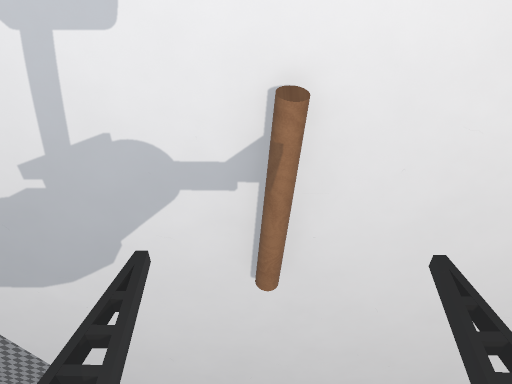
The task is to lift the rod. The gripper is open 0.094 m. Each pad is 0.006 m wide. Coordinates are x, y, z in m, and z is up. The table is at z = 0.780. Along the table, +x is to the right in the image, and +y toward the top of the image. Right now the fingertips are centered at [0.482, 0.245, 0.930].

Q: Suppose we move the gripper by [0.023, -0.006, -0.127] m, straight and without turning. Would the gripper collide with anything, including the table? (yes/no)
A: no

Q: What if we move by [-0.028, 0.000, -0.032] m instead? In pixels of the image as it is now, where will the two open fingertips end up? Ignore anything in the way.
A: [96, 192] and [334, 195]

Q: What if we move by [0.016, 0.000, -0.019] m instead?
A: [203, 217] and [458, 221]

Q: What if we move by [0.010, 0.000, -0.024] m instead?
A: [190, 207] and [439, 211]

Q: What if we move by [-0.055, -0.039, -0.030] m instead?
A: [57, 259] and [264, 262]

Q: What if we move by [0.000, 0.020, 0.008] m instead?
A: [131, 232] and [459, 237]

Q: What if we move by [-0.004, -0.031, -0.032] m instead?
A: [169, 246] and [380, 249]
